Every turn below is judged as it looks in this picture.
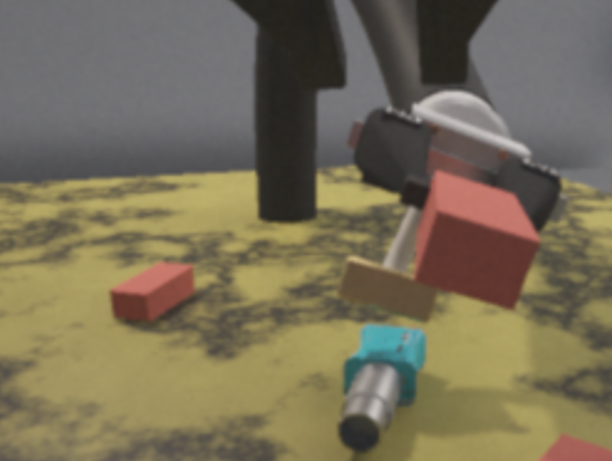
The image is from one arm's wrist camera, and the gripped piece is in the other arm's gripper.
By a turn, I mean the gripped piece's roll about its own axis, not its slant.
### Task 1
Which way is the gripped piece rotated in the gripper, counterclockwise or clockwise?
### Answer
Counterclockwise
